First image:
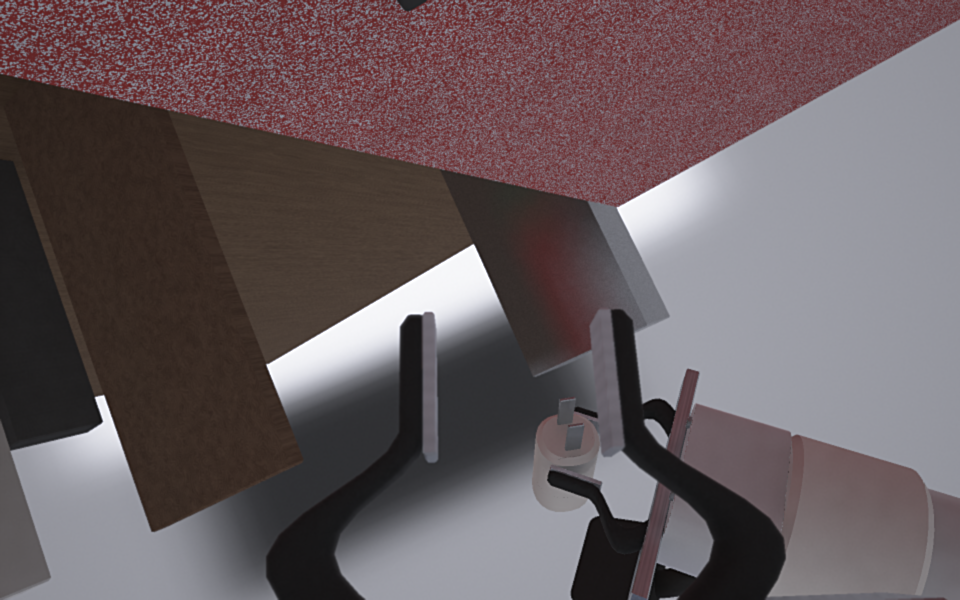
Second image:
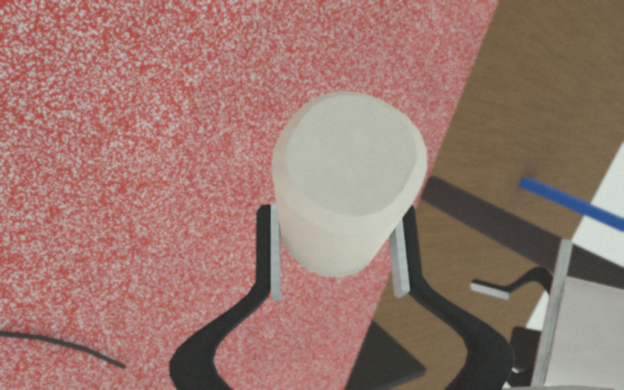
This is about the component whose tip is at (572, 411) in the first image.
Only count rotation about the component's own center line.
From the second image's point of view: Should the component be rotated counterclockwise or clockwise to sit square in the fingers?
Counterclockwise
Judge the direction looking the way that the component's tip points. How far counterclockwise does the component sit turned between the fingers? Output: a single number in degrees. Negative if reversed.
-32
